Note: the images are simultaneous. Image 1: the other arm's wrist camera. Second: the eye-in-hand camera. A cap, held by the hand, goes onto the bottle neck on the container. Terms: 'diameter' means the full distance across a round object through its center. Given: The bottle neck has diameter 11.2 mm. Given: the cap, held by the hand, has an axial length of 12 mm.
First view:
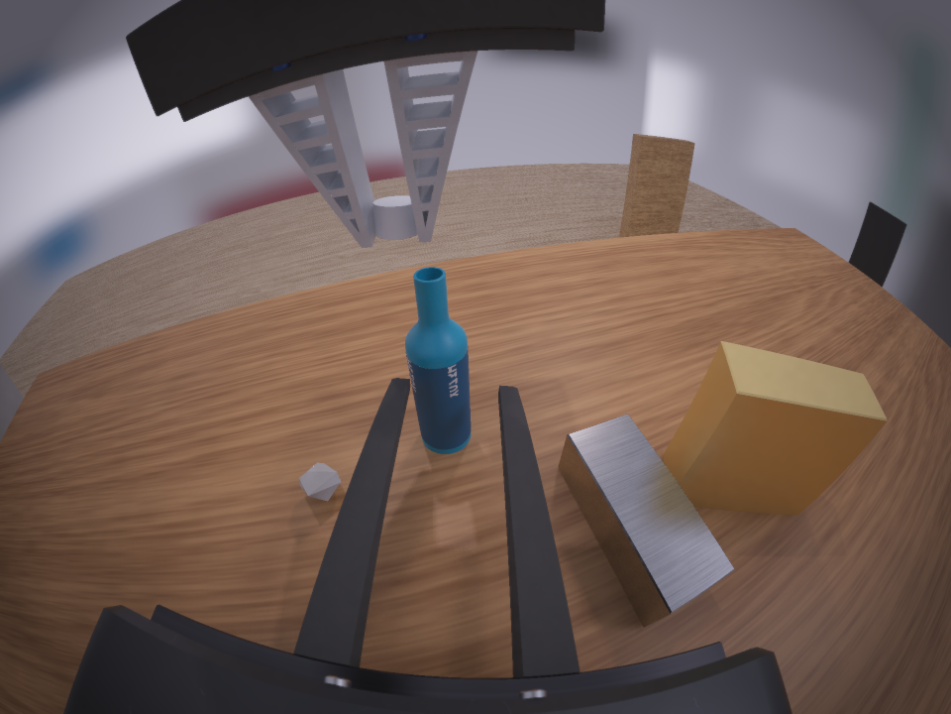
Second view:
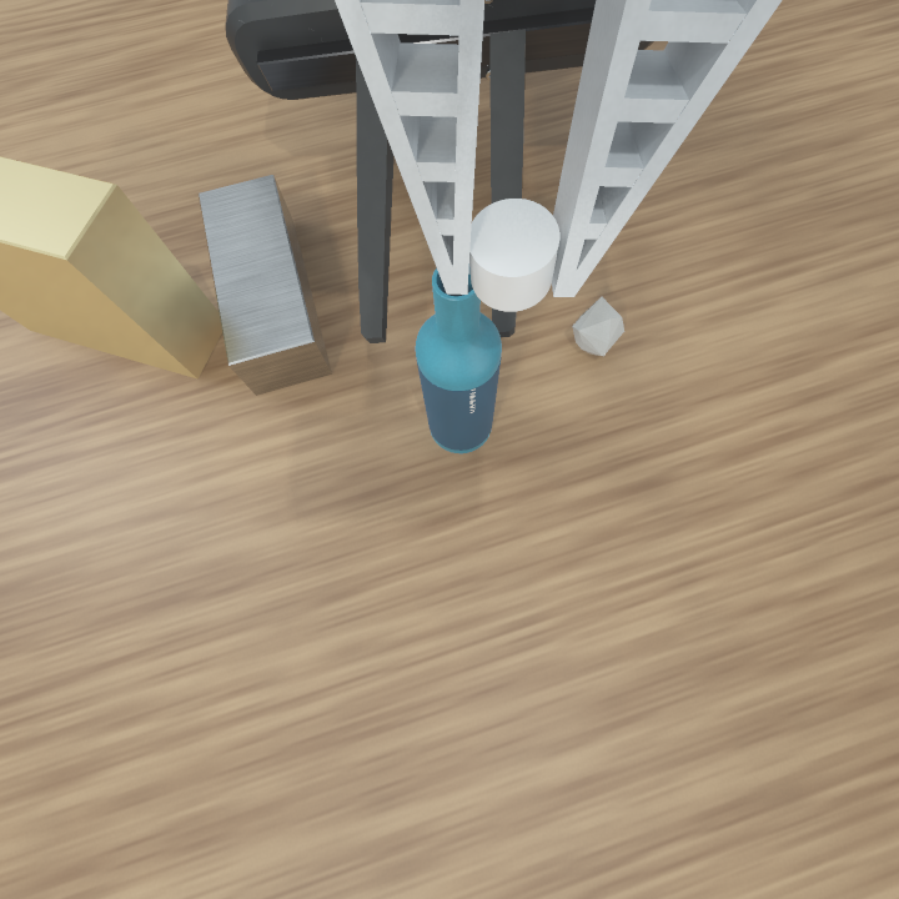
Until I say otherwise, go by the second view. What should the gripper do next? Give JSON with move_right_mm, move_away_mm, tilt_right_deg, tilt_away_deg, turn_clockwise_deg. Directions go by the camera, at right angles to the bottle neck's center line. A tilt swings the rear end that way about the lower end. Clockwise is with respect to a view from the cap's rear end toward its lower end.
{"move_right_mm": -11.4, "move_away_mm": 8.3, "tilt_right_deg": 3, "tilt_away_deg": 4, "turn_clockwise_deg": 0}
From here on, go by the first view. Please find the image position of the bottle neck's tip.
(429, 274)
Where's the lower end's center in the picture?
(397, 232)
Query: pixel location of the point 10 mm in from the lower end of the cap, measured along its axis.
(396, 205)
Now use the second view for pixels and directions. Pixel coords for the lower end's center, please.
(511, 276)
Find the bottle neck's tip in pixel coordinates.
(456, 279)
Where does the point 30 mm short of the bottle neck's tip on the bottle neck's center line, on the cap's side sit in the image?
(453, 164)
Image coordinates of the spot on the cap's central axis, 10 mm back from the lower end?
(513, 242)
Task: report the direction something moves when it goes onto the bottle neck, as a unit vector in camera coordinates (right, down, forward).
[0.03, 0.32, 0.95]
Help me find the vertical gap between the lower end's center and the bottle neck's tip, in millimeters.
12 mm
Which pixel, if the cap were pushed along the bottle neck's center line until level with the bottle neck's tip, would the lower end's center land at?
(506, 312)
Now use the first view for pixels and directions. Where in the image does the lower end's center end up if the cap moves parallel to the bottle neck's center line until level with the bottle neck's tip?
(401, 263)
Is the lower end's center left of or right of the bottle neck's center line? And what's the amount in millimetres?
Left, 9 mm
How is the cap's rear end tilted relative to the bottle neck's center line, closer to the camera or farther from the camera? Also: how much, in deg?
Farther, 3.5 degrees
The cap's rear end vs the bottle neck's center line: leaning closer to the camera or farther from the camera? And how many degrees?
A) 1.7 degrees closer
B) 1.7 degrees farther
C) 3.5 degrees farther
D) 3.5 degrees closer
C
